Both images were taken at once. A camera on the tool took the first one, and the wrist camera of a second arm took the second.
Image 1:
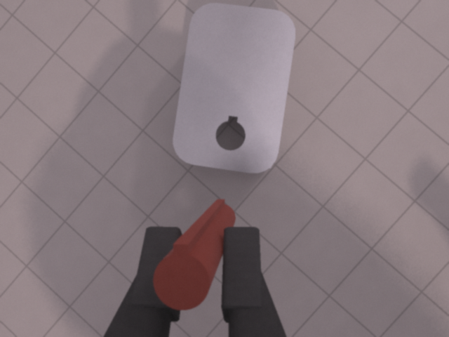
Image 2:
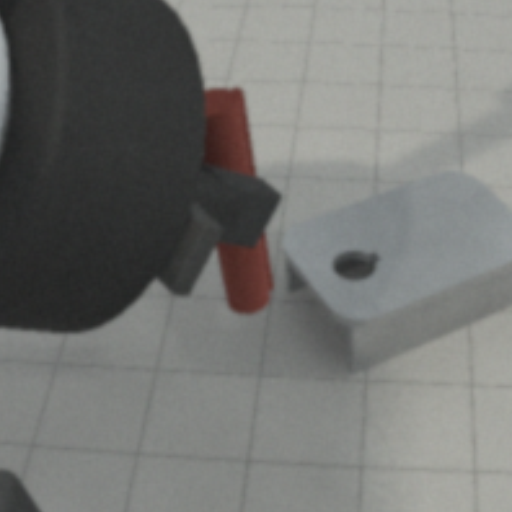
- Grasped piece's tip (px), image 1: (221, 217)
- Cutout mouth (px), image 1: (230, 135)
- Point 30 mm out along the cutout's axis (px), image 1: (227, 126)
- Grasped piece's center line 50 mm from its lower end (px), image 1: (199, 252)
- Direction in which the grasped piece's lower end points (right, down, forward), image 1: [0.12, -0.05, 0.99]
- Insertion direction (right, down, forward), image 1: [0.06, 0.01, 1.00]
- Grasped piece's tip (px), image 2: (248, 299)
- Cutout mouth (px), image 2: (354, 265)
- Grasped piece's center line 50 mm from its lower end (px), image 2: (224, 166)
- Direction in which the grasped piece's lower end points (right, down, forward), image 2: [0.07, 0.72, 0.69]
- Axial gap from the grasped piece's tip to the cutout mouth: 4.6 mm
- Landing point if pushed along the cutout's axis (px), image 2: (249, 310)
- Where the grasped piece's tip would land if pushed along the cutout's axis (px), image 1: (221, 216)
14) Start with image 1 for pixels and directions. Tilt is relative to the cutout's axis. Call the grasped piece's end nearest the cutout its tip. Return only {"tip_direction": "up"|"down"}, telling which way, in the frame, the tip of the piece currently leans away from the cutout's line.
{"tip_direction": "up"}
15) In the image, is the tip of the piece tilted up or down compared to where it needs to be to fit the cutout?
up
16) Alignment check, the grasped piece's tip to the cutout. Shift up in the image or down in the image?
Up
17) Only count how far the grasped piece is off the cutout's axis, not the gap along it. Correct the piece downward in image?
No
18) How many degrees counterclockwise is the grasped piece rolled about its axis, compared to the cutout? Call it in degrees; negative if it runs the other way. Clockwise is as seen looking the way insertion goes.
9
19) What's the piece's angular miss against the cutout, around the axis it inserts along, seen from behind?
9 degrees counterclockwise
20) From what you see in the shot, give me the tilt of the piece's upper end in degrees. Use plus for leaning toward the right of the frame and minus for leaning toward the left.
-3°
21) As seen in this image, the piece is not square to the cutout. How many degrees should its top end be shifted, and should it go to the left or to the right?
3 degrees, to the right
